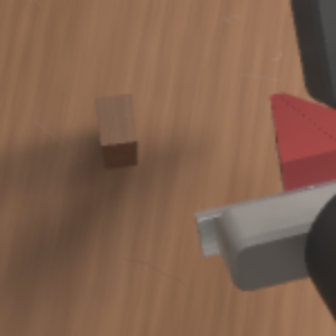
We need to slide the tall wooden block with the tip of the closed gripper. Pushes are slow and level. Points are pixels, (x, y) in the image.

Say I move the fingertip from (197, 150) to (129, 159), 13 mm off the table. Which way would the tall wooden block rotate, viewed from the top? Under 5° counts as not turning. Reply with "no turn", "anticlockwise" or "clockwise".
clockwise
